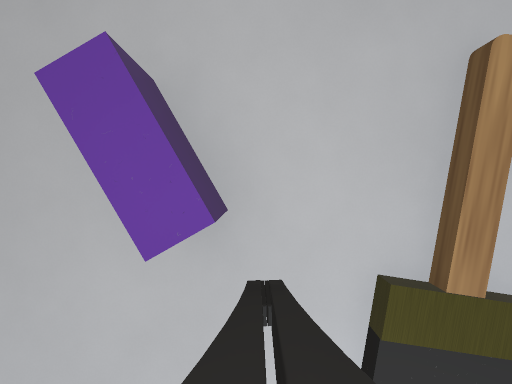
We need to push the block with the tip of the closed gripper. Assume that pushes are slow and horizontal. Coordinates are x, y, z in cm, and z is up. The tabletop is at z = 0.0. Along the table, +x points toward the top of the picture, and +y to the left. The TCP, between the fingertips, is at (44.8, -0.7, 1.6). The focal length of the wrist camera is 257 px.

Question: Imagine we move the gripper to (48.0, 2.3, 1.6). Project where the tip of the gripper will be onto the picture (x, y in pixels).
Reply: (196, 217)

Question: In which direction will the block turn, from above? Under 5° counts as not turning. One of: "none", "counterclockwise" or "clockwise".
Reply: none
